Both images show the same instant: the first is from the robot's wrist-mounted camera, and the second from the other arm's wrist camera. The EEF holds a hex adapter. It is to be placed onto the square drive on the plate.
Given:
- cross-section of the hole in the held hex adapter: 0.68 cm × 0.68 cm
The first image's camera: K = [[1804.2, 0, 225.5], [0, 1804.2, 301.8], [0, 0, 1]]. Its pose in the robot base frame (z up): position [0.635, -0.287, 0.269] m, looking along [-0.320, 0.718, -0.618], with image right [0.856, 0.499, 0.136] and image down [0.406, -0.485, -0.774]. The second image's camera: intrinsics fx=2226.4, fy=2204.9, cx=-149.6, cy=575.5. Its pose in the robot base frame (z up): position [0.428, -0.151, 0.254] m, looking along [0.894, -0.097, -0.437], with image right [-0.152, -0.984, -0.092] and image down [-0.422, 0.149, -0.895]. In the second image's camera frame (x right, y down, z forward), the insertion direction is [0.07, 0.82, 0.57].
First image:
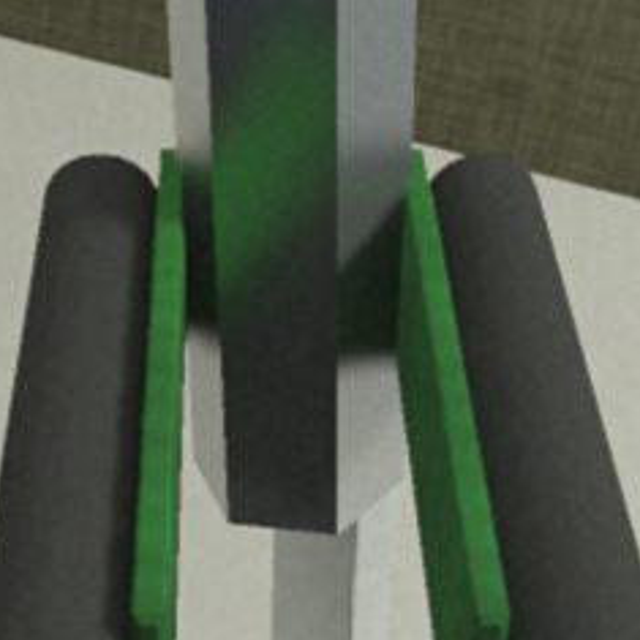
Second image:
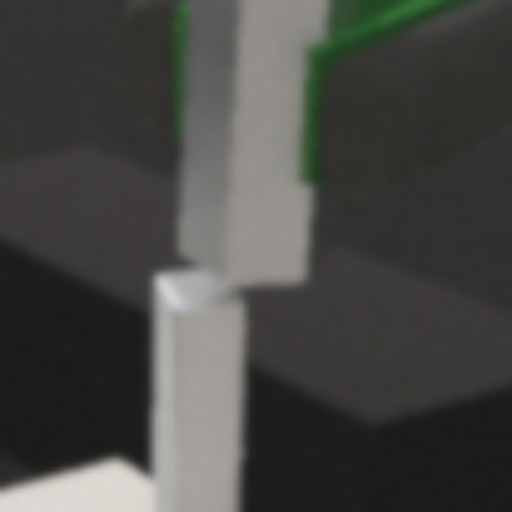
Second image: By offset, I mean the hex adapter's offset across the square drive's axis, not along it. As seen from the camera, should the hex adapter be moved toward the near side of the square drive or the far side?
near
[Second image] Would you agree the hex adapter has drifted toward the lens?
No
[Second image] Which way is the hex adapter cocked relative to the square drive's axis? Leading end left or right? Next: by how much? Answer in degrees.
Left, 1°
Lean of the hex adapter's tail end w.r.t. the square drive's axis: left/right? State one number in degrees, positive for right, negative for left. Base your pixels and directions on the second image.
1
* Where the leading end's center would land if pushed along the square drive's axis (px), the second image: (254, 280)
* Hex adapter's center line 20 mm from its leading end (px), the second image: (270, 36)
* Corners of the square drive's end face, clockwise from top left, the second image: (161, 275), (222, 266), (241, 294), (179, 303)
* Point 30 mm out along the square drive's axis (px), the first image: (355, 51)
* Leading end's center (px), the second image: (255, 253)
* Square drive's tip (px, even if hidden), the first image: (337, 467)
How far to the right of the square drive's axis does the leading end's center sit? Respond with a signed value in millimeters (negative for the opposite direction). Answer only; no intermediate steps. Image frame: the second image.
5
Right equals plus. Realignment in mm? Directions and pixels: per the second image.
-5 mm
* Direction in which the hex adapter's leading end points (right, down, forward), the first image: [0.03, 0.83, 0.56]
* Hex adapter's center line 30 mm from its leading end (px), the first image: (290, 37)
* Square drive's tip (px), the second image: (201, 284)
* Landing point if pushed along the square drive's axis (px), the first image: (296, 505)
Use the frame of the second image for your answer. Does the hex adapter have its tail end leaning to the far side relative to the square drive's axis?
No
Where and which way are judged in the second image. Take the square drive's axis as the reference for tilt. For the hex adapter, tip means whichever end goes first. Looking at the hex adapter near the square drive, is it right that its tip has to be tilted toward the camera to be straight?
Yes
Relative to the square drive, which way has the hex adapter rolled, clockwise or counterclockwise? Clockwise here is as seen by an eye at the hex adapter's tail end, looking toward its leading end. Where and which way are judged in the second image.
Counterclockwise
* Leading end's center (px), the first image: (297, 473)
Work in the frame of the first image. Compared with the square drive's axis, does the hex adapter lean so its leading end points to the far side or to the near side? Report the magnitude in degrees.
0°
